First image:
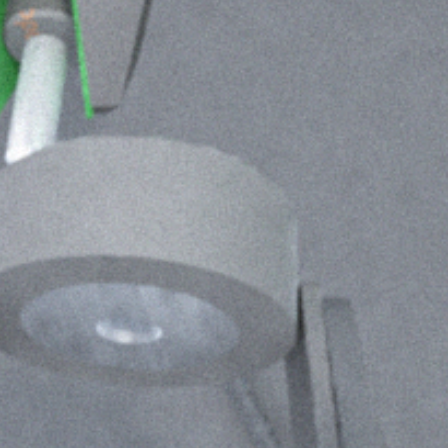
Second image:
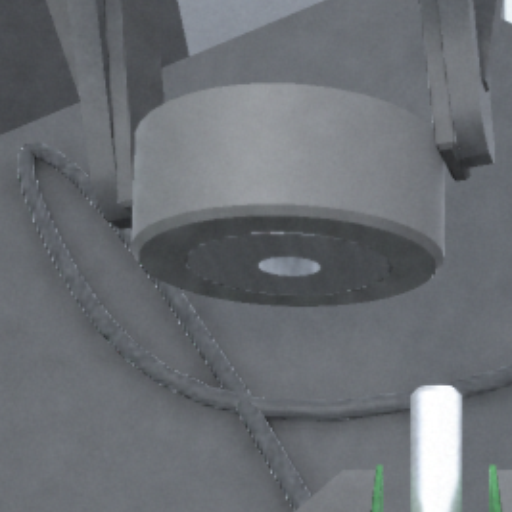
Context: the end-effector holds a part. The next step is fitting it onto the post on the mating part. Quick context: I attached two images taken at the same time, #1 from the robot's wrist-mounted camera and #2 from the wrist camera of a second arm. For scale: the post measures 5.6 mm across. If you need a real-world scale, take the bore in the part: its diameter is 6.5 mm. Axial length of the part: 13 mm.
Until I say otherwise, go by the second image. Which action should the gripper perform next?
Move the part 16 mm to the right and 6 mm away from the viewer. Then guide it straight on.
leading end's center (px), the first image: (138, 218)
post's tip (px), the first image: (28, 166)
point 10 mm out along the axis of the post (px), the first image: (16, 240)
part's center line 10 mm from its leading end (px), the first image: (130, 306)
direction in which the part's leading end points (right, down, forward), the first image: [0.10, -0.90, 0.43]
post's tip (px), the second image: (436, 388)
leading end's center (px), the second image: (289, 266)
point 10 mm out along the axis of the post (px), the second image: (436, 299)
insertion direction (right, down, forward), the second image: [0.00, 0.99, -0.13]
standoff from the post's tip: 12 mm
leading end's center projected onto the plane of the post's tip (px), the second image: (287, 375)
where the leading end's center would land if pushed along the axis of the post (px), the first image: (147, 126)

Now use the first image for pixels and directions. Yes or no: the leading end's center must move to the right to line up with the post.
no

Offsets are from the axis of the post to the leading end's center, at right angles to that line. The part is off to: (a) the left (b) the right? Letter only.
b

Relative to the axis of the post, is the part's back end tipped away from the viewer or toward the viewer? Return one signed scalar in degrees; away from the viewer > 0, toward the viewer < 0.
1
